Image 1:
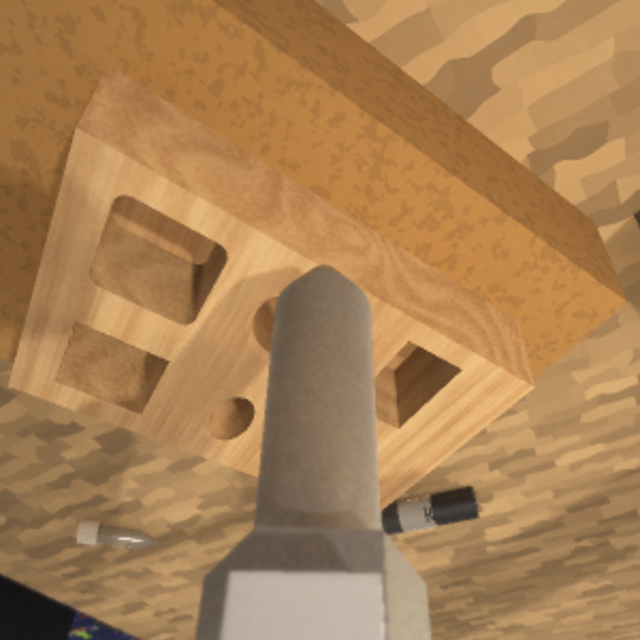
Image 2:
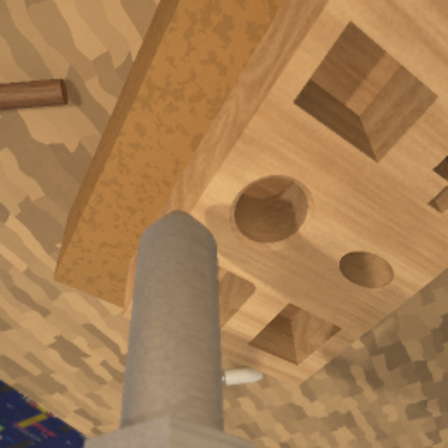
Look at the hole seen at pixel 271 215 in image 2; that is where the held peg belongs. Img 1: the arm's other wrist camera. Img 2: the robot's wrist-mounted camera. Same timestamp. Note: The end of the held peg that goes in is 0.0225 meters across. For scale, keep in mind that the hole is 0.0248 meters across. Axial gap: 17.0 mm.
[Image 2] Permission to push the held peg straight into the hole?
No. Move the held peg 0.0294 m to the right and 0.0126 m further from the camera. Then slide it straight in.
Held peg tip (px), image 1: (324,280)
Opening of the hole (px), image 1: (293,333)
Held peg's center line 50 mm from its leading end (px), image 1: (320,435)
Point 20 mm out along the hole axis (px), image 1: (290,380)
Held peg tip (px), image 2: (178,222)
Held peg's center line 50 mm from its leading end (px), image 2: (174,347)
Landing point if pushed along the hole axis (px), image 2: (179,190)
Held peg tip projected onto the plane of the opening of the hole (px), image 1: (325,240)
